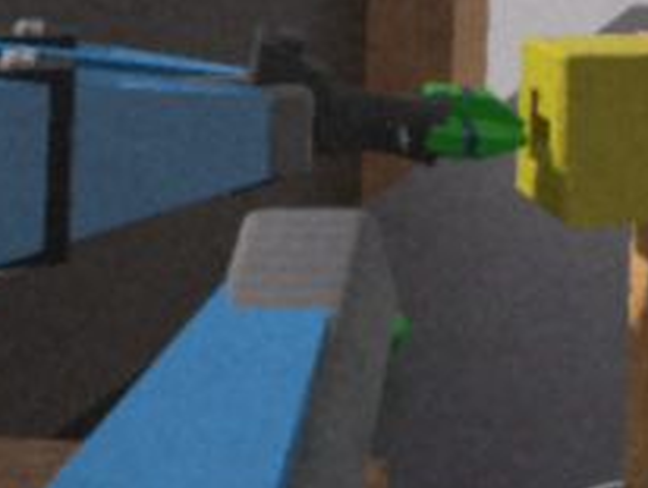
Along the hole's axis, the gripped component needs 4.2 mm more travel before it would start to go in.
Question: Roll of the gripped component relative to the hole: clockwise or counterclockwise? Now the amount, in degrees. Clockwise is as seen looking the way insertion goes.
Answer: 14° clockwise
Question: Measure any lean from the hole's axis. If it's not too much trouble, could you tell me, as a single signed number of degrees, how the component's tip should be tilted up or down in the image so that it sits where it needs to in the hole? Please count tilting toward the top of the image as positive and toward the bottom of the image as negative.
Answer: +8°
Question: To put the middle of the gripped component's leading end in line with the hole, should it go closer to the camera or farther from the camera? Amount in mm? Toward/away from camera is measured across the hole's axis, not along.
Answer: 4 mm farther
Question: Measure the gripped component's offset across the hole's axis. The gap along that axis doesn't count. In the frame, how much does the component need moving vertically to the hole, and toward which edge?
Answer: 1 mm, toward the top edge
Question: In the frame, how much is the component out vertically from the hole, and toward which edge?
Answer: 1 mm, toward the bottom edge
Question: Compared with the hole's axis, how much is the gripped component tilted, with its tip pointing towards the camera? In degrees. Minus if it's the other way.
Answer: -3
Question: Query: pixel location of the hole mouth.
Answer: (538, 129)
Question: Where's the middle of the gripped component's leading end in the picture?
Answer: (524, 137)
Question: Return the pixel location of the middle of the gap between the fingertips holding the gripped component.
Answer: (298, 118)
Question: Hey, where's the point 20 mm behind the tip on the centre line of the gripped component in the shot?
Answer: (425, 127)
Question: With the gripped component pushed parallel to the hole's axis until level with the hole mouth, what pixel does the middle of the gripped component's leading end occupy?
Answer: (544, 136)
